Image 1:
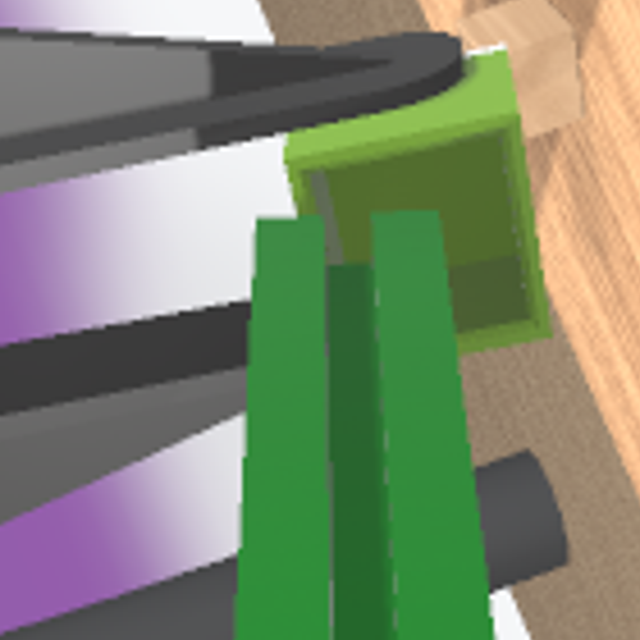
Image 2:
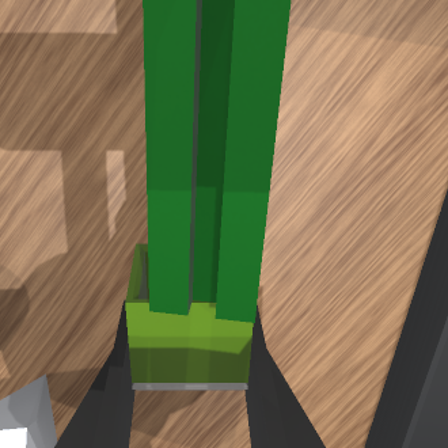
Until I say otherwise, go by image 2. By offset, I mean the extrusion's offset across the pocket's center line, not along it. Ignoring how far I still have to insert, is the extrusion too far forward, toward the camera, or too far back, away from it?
It's too far forward.

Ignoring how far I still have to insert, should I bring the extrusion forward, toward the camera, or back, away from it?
I should bring it back.

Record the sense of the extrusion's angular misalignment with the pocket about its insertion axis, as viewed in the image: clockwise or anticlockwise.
clockwise

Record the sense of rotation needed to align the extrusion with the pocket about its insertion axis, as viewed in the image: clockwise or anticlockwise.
anticlockwise

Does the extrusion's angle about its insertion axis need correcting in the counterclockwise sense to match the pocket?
Yes.

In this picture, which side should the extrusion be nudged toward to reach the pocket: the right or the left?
It should be nudged toward the left.

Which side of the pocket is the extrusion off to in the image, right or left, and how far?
Right, 3.9 mm

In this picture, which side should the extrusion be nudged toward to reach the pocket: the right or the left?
It should be nudged toward the left.
